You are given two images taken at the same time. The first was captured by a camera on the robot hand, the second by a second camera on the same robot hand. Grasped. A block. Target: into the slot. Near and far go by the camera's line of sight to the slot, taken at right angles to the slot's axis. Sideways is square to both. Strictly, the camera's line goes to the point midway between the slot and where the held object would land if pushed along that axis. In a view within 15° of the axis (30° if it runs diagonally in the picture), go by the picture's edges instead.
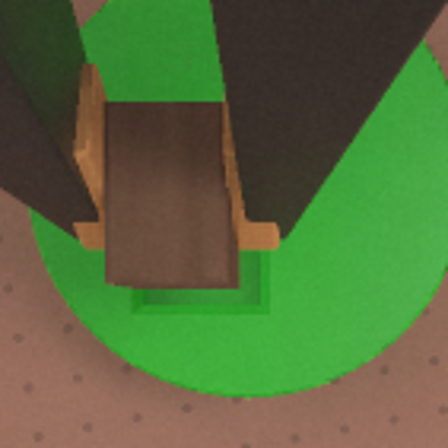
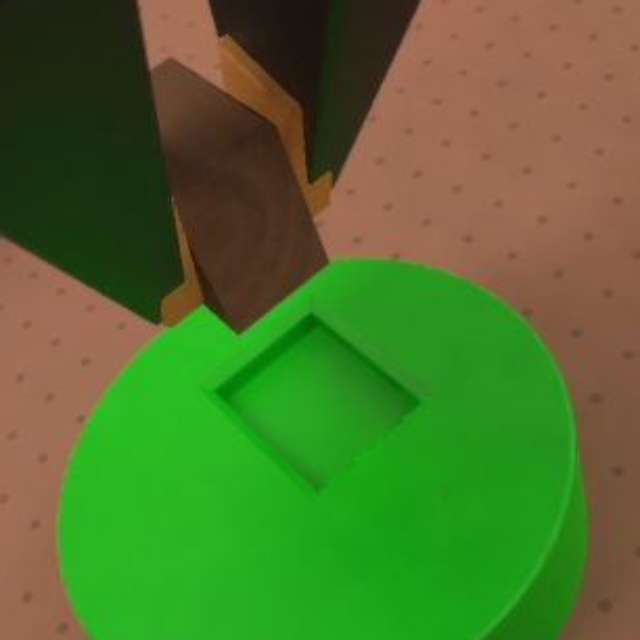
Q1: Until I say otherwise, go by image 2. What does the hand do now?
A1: It's lined up and straight, so push it straight in.
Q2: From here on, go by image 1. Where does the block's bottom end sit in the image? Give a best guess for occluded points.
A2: [188, 213]
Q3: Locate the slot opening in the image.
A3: [200, 225]
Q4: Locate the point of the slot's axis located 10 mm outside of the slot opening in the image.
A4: [195, 220]
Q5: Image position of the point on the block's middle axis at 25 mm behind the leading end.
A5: [166, 193]
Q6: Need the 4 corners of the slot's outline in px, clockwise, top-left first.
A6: [141, 146], [259, 146], [259, 304], [142, 304]
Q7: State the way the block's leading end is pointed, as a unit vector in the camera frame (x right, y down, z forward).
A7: [0.00, -0.05, 1.00]
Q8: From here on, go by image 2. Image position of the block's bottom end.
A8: [238, 263]
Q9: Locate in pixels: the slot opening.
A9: [310, 388]
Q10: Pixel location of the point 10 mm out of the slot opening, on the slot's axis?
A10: [293, 353]
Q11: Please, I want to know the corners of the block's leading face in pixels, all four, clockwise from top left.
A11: [158, 259], [234, 201], [323, 268], [242, 333]
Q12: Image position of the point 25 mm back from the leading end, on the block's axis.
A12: [173, 132]
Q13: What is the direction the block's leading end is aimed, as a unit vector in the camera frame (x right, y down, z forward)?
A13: [0.25, 0.58, 0.78]
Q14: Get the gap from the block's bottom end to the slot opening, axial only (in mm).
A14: 32 mm
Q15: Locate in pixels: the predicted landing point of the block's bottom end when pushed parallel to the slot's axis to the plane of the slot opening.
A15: [300, 390]
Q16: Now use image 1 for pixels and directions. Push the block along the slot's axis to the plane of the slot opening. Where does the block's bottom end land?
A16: [207, 231]
